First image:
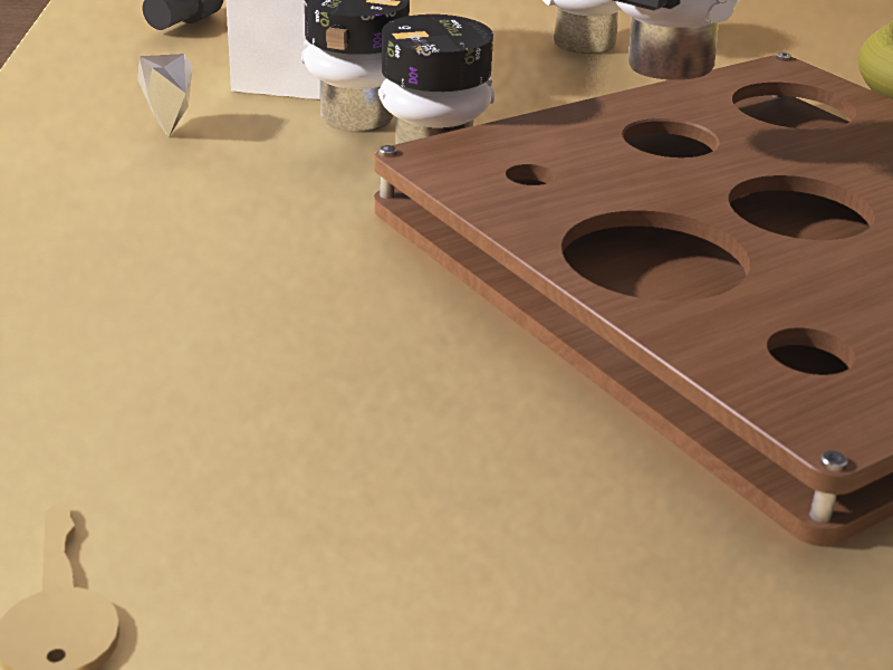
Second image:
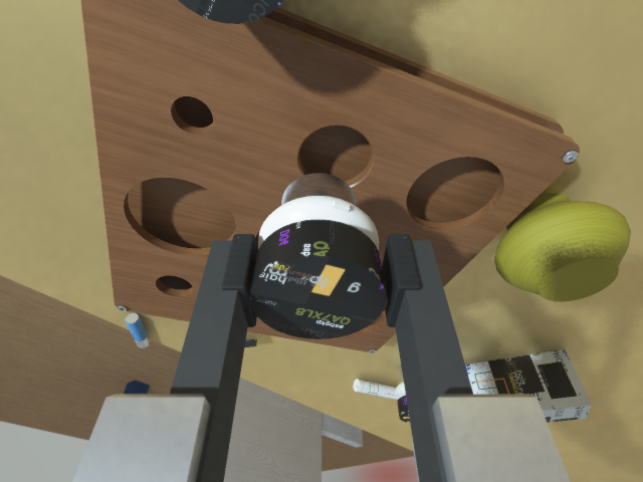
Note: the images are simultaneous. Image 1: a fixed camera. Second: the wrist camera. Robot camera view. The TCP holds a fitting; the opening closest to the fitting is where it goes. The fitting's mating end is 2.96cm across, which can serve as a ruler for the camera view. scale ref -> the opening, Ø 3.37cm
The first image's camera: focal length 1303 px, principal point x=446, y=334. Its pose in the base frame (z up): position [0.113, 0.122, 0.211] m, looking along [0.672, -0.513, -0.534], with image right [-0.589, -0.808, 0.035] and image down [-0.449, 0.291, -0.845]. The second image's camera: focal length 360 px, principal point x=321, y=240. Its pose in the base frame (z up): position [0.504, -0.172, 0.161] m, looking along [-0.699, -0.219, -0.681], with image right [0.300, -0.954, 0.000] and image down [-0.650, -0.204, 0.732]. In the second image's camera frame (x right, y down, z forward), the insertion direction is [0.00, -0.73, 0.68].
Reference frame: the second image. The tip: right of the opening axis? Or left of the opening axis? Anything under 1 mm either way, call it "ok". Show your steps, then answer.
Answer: Tip at x=318, y=202, opening at x=335, y=160
Gap along the axis ≈ 29.2 mm
Pushed straight in, it lands at x=319, y=160
Its miss has a component of 16.5 px left
Scale that way ≈ 2.19 px/mm
Offset = 16.5 / 2.19 = 7.5 mm
Final answer: Left
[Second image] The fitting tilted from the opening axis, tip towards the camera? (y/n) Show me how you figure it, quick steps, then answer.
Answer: If it were straight, the fitting would be seen about 41° from end-on
It's seen about 37° from end-on
Its tail end leans 41 - 37 = 4° towards the camera, so its tip points away from the camera
Final answer: No
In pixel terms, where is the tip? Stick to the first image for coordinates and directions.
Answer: x=671, y=66
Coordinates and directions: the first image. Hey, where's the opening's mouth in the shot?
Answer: x=670, y=137
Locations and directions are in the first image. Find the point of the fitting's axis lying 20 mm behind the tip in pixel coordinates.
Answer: x=675, y=9
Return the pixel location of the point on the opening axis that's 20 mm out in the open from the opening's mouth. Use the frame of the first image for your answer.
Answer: x=677, y=85
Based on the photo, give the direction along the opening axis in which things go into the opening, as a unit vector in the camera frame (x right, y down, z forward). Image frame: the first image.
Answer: [-0.03, 0.84, 0.53]
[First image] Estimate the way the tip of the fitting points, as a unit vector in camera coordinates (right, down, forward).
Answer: [0.02, 0.86, 0.50]
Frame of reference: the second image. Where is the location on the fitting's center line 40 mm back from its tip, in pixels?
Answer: x=318, y=278
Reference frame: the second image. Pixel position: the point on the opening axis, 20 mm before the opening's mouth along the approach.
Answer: x=337, y=188
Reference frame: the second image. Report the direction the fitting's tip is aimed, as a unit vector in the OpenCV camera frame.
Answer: [0.00, -0.69, 0.72]
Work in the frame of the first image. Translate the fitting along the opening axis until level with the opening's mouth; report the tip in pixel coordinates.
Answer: x=660, y=144
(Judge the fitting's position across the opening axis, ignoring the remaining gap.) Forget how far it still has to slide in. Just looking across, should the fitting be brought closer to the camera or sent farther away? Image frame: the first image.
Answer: farther away
